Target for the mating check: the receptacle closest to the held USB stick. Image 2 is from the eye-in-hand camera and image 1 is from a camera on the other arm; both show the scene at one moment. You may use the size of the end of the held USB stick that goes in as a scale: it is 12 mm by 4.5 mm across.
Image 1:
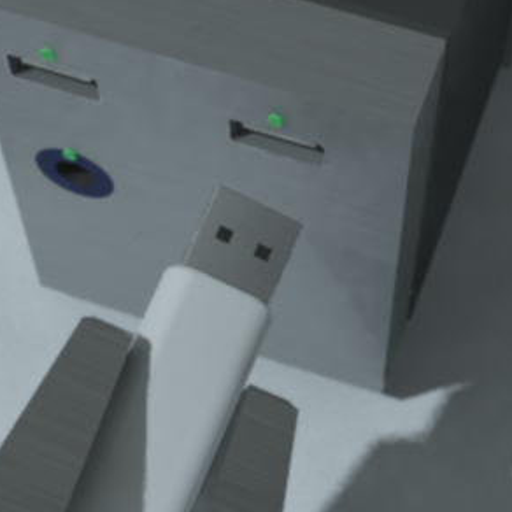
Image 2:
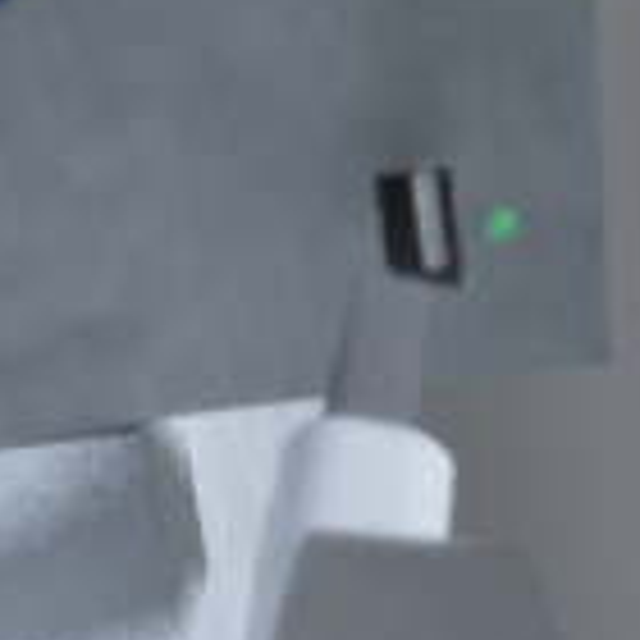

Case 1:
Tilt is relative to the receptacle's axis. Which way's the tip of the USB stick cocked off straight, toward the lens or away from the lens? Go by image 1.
Toward
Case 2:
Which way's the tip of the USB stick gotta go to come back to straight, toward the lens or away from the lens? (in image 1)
Away
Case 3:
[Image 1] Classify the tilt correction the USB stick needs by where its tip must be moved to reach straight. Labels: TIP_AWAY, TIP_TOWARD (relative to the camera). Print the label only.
TIP_AWAY
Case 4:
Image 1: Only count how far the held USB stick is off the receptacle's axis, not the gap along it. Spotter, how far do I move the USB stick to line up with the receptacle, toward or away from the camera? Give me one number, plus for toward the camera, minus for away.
+3.3 mm
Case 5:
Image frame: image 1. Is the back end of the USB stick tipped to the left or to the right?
left
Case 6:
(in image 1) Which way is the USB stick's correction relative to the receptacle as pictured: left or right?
Left
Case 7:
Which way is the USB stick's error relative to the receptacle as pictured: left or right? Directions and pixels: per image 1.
Right
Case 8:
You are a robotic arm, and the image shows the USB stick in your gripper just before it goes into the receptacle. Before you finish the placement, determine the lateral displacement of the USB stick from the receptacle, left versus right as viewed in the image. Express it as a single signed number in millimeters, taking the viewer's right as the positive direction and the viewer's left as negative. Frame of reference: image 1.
+0.9 mm
